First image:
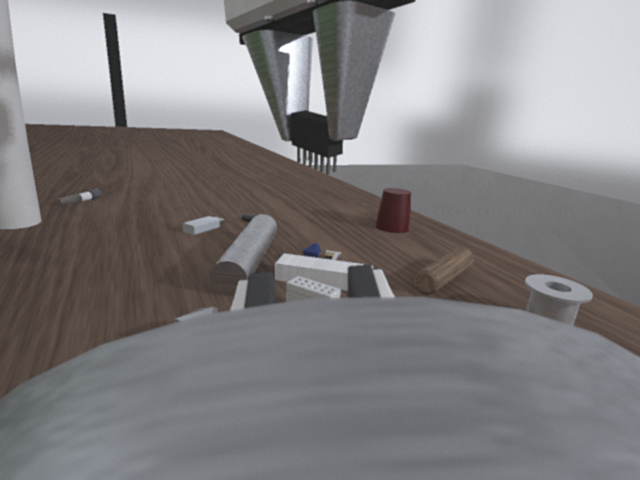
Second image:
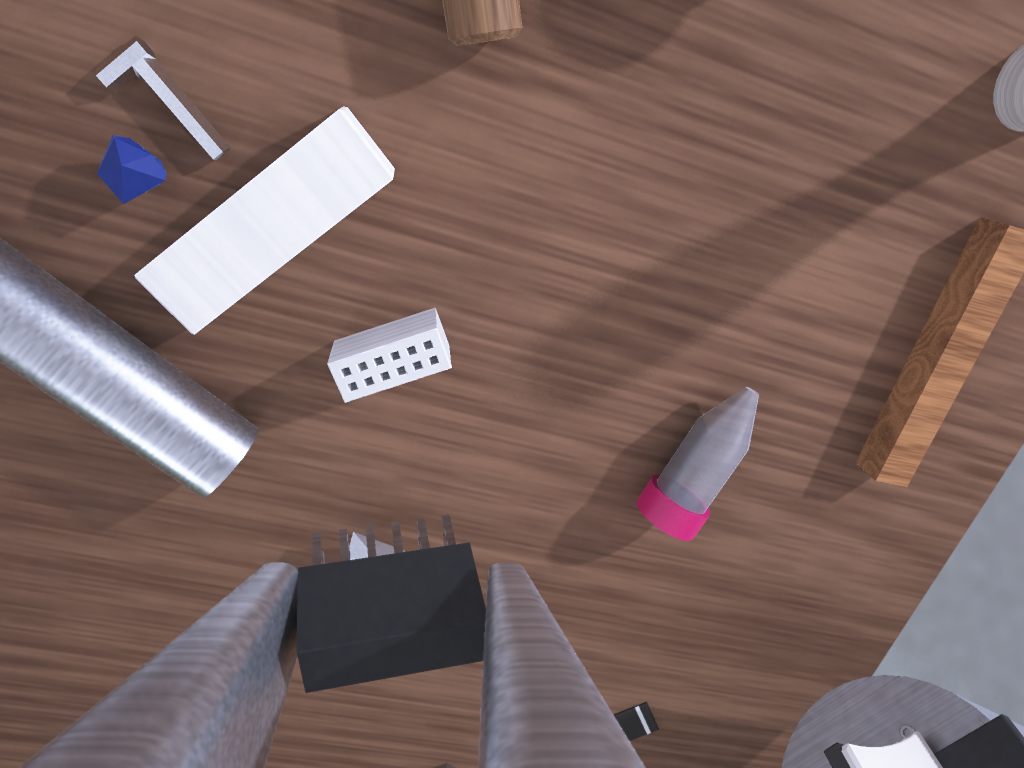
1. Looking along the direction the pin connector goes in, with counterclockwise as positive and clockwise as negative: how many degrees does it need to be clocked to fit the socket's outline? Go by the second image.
17°
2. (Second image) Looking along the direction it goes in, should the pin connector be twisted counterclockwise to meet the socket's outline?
Yes.
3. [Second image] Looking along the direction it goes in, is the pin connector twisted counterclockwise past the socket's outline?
No.
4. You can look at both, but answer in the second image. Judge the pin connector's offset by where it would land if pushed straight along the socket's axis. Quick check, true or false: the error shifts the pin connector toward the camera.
False
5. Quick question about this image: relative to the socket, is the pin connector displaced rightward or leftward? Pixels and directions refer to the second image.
It's displaced rightward.
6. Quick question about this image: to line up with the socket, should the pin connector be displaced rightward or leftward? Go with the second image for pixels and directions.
It should be displaced leftward.
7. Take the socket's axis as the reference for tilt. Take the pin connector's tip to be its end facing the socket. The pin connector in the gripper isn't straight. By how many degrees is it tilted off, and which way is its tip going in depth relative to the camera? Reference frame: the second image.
9°, tip toward the camera
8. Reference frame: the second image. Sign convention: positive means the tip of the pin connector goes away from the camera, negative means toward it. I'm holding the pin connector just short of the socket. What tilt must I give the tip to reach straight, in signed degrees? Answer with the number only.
9
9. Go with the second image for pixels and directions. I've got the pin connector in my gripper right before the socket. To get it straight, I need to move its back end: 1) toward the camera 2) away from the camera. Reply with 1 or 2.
1
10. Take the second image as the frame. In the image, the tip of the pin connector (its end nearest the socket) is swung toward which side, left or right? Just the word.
left
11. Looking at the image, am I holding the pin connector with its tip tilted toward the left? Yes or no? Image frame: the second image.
Yes
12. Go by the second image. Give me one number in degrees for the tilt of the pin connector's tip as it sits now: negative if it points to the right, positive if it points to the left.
+8°
